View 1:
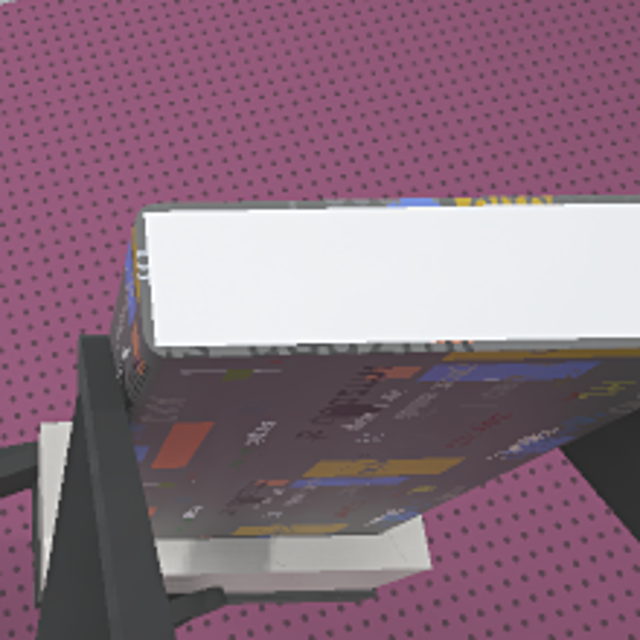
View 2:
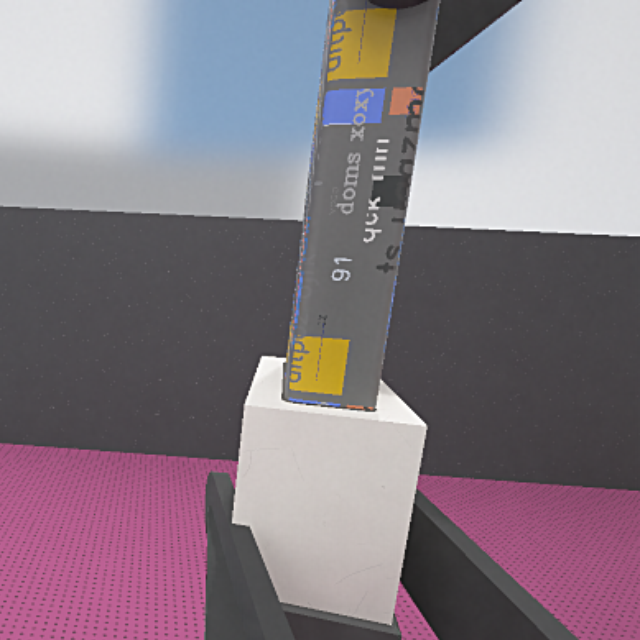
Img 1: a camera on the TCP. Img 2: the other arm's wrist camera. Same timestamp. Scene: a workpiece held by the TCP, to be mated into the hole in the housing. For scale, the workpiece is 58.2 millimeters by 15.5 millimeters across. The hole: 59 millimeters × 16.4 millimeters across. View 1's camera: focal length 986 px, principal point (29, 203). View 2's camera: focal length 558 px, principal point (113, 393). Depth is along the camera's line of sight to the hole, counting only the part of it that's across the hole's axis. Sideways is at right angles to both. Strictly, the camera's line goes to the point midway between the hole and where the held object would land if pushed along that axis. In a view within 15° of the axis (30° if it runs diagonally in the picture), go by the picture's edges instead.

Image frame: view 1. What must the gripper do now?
It's lined up and straight, so slide it straight in.
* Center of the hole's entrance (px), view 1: (230, 493)
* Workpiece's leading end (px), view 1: (232, 494)
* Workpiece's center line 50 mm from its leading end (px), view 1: (297, 427)
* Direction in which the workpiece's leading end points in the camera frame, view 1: [-0.01, 0.46, 0.89]
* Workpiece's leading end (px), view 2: (321, 379)
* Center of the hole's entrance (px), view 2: (320, 380)
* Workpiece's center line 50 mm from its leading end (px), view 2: (353, 144)
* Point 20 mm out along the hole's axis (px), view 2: (332, 291)
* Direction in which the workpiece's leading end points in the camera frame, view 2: [-0.05, 0.98, 0.21]
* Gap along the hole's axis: 0.2 mm
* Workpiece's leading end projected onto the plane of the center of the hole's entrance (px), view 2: (321, 380)
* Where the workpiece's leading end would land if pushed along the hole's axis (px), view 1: (231, 494)

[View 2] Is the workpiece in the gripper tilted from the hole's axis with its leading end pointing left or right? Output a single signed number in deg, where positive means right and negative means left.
0
